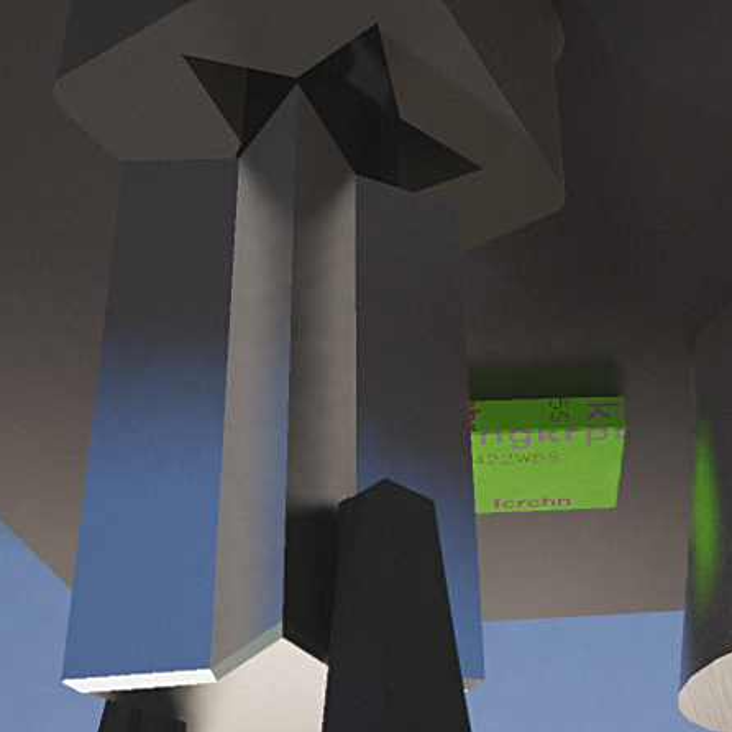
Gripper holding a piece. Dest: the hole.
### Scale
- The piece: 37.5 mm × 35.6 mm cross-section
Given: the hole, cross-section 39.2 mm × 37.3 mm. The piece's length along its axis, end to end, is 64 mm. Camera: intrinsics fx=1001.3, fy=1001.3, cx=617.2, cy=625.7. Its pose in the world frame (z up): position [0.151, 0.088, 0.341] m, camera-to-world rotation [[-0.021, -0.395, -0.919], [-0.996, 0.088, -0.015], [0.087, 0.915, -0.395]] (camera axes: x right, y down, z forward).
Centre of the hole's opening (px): (330, 152)
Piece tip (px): (298, 218)
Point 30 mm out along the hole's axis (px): (323, 329)
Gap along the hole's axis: 17.0 mm
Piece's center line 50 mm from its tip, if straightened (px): (280, 582)
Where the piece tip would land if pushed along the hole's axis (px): (304, 120)
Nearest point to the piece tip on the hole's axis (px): (326, 248)

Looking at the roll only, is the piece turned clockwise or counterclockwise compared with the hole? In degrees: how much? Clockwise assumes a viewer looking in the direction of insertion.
Counterclockwise, 14.2°

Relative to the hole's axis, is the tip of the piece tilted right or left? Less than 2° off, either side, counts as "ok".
ok

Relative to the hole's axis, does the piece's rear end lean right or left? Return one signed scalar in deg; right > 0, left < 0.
1.1

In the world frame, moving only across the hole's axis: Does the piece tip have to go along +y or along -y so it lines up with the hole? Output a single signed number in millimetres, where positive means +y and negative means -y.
-1.9

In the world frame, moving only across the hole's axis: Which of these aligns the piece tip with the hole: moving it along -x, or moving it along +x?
-x

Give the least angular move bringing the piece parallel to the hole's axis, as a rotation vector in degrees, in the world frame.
[-1, 0, 0]

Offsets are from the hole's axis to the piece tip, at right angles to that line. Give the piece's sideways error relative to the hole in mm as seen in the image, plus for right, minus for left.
-3.5 mm

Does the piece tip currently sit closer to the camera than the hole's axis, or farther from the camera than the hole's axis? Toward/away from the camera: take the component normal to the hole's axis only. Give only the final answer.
Closer

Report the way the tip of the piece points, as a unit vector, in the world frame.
[0.00, 0.02, -1.00]
